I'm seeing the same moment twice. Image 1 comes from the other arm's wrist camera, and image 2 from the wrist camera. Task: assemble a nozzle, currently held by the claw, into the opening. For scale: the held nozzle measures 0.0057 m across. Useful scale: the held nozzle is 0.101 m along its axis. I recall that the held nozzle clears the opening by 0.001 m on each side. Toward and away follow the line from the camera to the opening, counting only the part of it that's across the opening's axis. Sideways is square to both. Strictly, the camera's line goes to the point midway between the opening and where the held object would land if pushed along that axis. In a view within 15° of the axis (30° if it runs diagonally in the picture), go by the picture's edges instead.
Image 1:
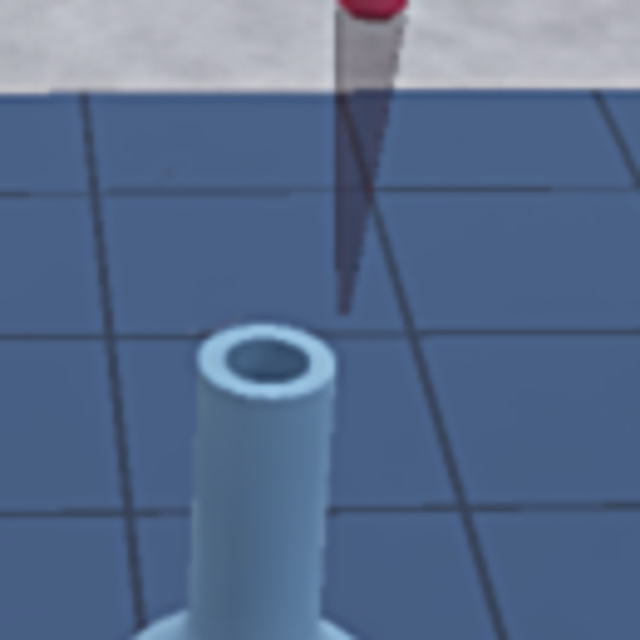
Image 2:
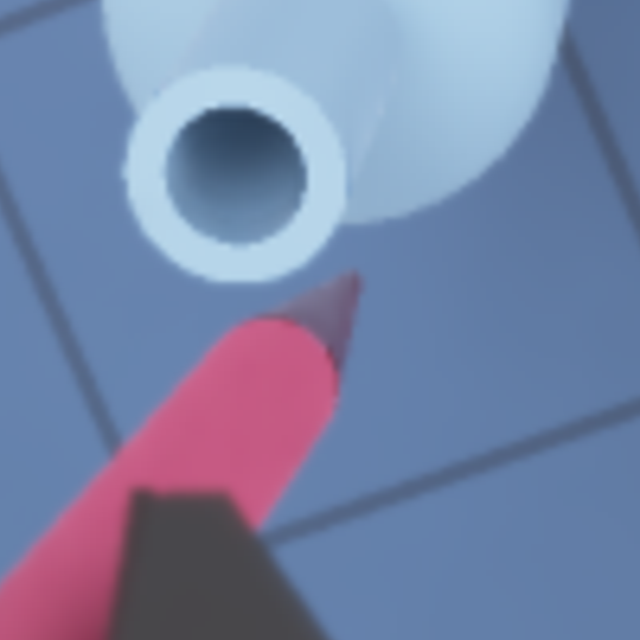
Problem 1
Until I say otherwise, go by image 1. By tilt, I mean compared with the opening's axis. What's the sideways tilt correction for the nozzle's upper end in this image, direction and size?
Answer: Left, 2°
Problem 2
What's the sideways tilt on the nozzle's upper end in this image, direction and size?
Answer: Right, 2°
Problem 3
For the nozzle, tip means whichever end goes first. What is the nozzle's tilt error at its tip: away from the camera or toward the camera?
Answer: The tip is off by 8° toward the camera.
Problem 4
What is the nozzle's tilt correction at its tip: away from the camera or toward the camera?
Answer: The tip needs 8° away from the camera.
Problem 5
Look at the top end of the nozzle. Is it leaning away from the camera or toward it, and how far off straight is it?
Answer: Away from the camera, 8 degrees
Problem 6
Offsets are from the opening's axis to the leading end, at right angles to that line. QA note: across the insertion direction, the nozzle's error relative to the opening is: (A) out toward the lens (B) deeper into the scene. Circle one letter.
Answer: A
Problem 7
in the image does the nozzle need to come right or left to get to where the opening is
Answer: left
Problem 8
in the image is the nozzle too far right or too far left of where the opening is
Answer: too far right
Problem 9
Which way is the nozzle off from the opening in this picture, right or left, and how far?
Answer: Right, 6.2 mm
